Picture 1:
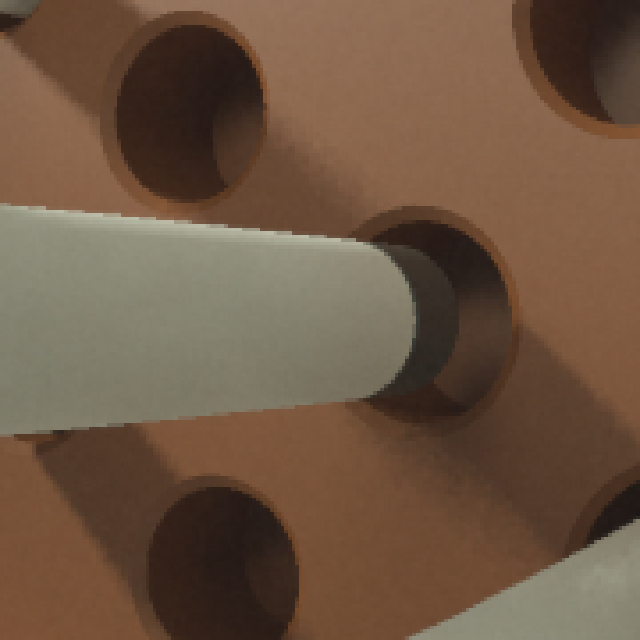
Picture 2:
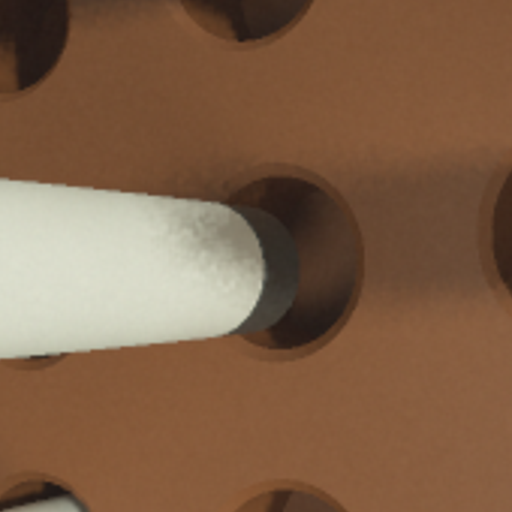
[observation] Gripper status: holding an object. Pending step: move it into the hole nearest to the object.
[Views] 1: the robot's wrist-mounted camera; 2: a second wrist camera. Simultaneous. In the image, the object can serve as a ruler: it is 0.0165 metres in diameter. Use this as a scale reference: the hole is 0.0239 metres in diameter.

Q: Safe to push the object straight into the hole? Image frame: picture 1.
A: Yes. It's lined up and straight, so slide it straight in.

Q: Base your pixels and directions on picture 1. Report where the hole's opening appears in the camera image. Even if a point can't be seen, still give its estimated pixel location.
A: (414, 322)

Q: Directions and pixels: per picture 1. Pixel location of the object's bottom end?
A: (395, 320)

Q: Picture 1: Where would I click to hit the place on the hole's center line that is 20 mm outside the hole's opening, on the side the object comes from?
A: (341, 323)

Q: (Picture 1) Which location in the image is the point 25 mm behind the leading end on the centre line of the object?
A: (291, 320)

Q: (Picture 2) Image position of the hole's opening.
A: (274, 262)

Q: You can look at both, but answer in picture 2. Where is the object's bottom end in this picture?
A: (246, 270)

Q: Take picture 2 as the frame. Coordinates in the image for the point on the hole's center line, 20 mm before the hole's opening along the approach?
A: (213, 261)

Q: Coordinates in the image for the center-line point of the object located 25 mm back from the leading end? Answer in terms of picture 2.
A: (159, 269)

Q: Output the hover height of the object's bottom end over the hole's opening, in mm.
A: 8.3

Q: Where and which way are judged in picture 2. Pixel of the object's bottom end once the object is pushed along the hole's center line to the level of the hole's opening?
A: (270, 270)

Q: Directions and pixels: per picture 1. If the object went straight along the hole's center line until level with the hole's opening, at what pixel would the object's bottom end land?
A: (423, 320)
